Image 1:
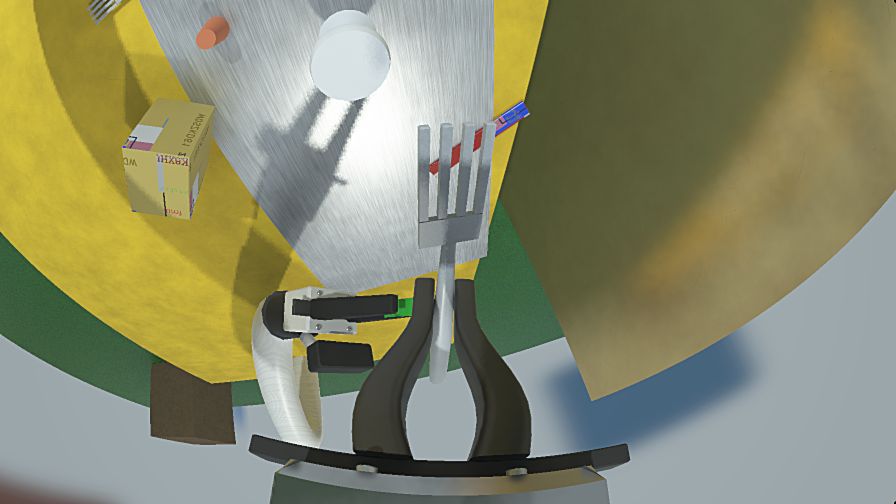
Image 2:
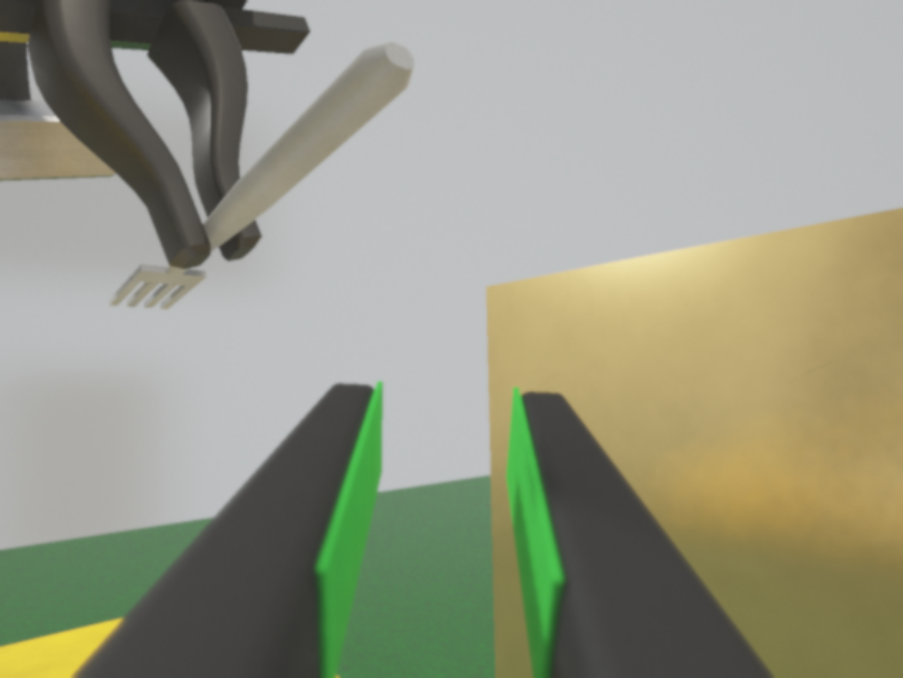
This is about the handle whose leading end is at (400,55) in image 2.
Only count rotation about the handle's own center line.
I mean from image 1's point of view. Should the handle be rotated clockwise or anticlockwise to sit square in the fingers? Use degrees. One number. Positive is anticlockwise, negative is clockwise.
-17
